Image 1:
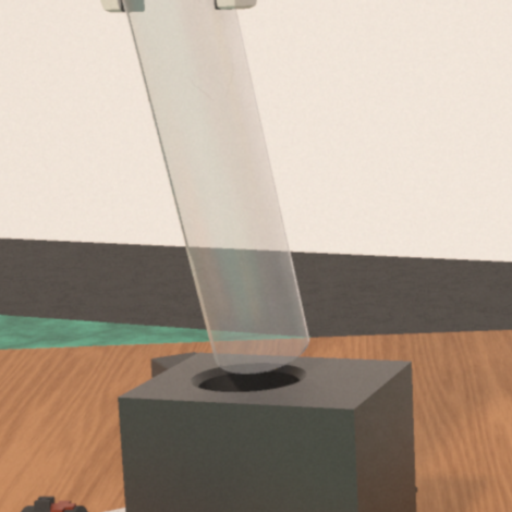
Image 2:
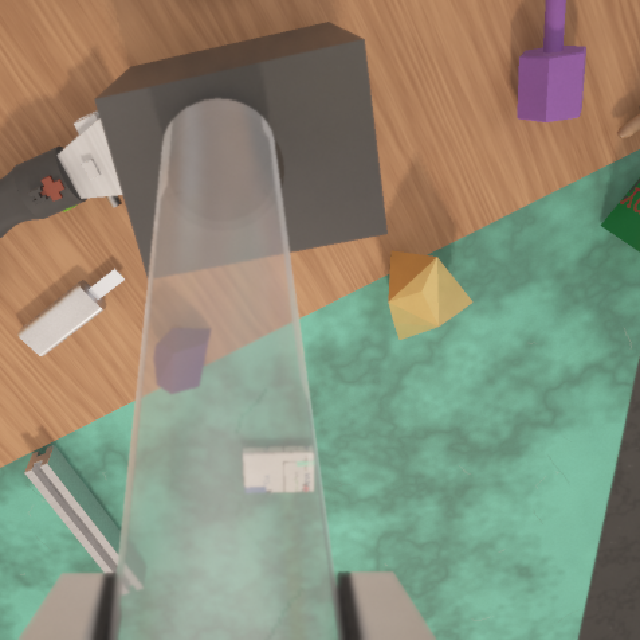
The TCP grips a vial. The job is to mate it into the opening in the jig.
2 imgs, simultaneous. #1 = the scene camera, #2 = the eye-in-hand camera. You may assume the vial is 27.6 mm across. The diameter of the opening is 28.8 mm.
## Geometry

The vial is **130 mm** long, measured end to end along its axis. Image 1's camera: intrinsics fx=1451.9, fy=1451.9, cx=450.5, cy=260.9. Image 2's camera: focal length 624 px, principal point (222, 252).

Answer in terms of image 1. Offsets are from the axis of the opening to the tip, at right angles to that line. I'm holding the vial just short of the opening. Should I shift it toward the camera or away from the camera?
I should shift it toward the camera.

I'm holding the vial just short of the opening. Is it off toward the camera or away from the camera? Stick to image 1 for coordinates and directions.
It's off away from the camera.

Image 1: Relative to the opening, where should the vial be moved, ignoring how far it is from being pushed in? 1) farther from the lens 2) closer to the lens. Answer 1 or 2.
2

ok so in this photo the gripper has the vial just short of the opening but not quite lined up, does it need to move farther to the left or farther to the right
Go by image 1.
farther to the left

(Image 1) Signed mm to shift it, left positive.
4.2 mm

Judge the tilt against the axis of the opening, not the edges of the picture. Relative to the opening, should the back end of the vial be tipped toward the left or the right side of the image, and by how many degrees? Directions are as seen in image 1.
Toward the right side, 9 degrees

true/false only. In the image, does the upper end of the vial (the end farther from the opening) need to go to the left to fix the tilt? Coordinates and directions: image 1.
false

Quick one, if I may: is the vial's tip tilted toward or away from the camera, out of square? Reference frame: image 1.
Away

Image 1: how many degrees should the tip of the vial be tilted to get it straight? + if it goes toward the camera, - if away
+16°

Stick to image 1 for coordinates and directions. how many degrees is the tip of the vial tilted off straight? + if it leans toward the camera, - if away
-16°
